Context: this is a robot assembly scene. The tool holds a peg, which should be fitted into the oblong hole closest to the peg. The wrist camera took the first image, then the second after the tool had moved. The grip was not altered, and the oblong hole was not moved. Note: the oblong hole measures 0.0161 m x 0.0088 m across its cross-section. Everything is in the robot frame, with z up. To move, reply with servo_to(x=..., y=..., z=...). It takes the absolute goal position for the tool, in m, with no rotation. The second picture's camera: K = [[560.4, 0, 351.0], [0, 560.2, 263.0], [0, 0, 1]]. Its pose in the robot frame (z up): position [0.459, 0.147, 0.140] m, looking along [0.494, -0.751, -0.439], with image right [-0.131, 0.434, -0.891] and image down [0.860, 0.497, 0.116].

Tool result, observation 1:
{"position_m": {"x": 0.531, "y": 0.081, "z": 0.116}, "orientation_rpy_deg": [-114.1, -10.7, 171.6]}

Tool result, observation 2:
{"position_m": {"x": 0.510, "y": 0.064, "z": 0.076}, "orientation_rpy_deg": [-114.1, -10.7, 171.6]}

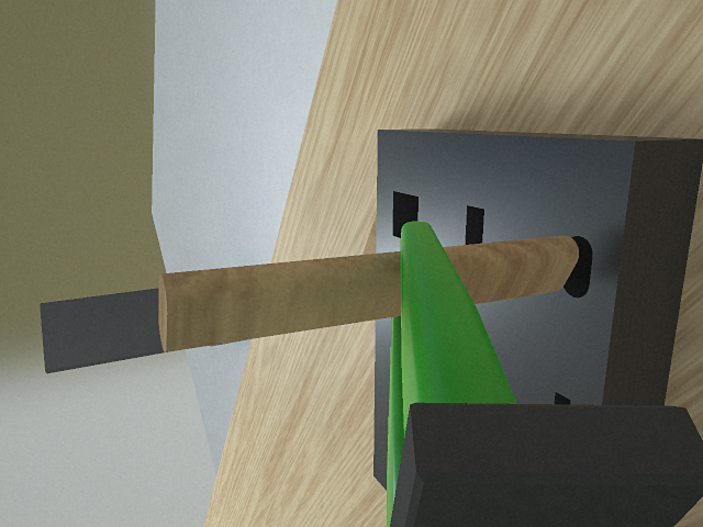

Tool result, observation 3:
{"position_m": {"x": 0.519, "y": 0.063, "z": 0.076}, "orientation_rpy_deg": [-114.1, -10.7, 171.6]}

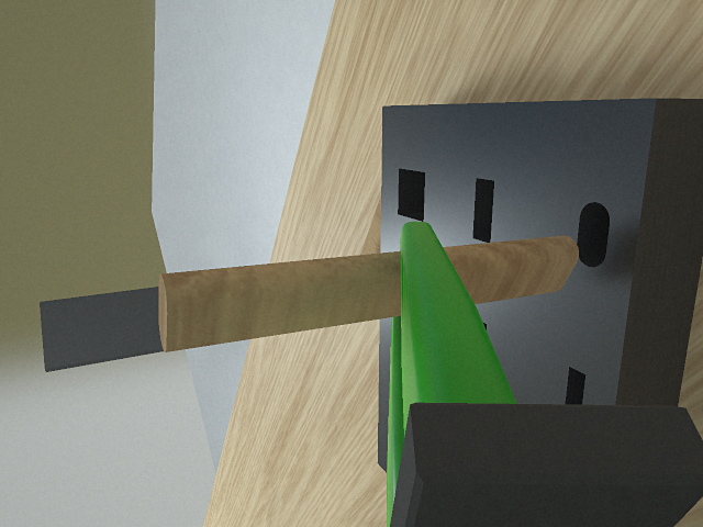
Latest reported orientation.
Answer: [-114.1, -10.7, 171.6]
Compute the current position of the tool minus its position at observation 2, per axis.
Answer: {"x": 0.009, "y": -0.001, "z": 0.000}
